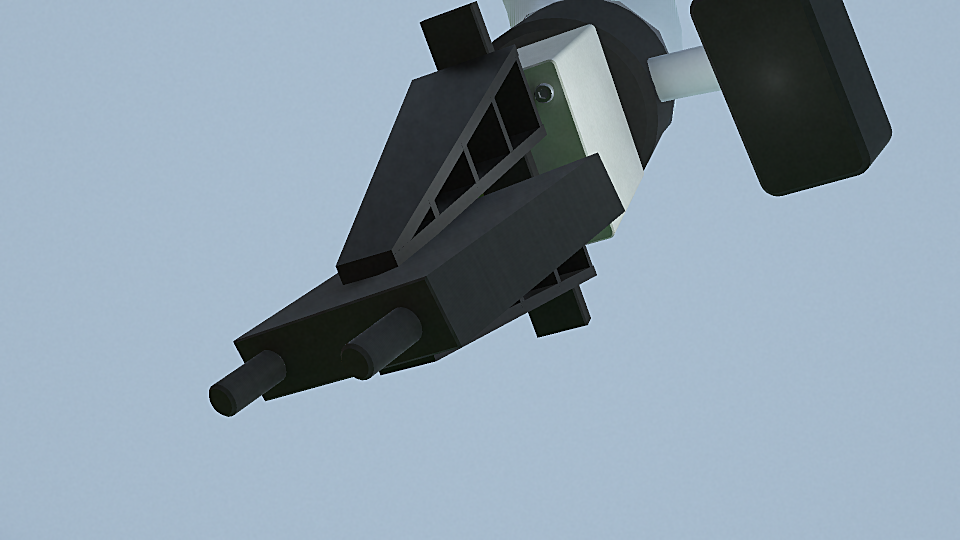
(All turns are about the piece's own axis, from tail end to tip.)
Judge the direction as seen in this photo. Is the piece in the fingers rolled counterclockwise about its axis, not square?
yes
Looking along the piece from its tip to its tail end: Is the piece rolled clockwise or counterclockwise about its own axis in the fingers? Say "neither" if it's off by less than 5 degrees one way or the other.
counterclockwise
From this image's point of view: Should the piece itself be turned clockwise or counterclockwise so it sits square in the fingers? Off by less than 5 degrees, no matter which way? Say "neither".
clockwise
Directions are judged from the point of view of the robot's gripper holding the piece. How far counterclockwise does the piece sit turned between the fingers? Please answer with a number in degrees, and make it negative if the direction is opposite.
-6.9
